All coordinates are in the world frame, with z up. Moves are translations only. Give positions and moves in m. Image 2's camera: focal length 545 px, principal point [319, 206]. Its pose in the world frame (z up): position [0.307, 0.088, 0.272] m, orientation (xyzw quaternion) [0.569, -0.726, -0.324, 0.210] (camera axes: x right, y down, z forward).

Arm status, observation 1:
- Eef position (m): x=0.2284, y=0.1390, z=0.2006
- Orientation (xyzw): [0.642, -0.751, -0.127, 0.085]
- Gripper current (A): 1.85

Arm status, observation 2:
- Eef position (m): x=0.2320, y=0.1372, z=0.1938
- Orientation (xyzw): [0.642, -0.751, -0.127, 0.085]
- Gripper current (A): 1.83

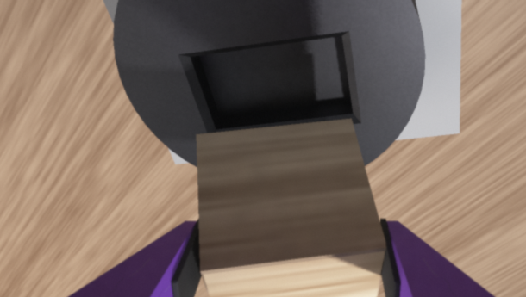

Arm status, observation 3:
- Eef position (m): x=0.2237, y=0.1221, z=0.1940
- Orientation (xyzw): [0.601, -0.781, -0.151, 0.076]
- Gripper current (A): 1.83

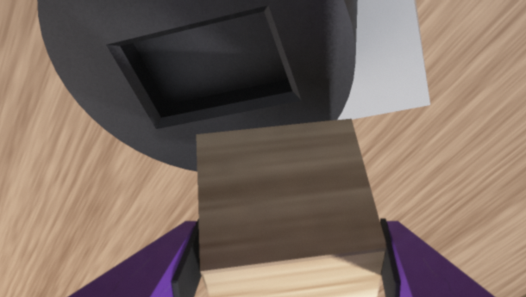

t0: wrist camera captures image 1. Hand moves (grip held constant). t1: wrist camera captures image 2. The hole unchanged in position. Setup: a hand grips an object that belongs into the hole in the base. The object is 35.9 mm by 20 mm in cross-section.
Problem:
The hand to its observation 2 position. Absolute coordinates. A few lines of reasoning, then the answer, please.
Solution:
Now at x=0.2237, y=0.1221, z=0.1940
Move by x=0.0083, y=0.0151, z=-0.0002
x: 0.2237 + 0.0083 = 0.2320
y: 0.1221 + 0.0151 = 0.1372
z: 0.1940 - 0.0002 = 0.1938
So: x=0.2320, y=0.1372, z=0.1938

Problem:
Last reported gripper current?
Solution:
1.83 A

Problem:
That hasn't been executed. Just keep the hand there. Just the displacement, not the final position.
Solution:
x=0.0000, y=0.0000, z=0.0000
